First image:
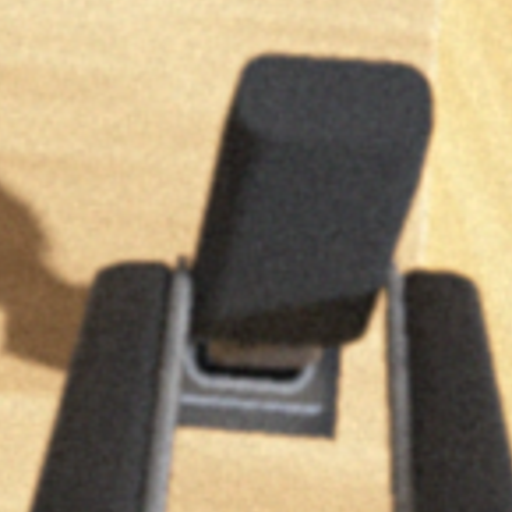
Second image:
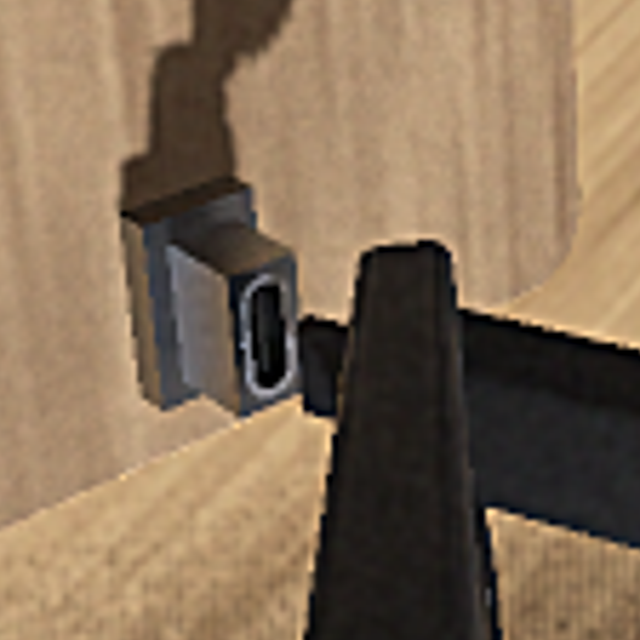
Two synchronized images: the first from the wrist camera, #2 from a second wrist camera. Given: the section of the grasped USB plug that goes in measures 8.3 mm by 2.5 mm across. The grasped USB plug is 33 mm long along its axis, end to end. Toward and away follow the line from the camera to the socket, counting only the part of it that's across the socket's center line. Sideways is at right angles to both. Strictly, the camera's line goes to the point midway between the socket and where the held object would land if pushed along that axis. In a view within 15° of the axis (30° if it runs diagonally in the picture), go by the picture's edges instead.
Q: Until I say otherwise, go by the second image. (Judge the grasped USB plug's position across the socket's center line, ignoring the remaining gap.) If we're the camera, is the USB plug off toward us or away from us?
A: away from us
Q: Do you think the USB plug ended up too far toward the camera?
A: No
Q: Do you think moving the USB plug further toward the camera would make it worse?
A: No
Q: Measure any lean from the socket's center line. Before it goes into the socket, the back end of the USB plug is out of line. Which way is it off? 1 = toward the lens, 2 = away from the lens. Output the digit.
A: 2
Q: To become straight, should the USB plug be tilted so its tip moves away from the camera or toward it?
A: It should be tilted so its tip moves away from the camera.
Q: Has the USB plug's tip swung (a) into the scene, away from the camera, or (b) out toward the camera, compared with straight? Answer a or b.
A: b
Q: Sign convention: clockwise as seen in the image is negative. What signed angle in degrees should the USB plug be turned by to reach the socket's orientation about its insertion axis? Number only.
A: -3.6
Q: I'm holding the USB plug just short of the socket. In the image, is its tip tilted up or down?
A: Down
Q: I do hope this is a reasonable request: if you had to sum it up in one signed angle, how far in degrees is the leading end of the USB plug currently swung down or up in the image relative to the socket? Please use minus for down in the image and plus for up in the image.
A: -15.1°
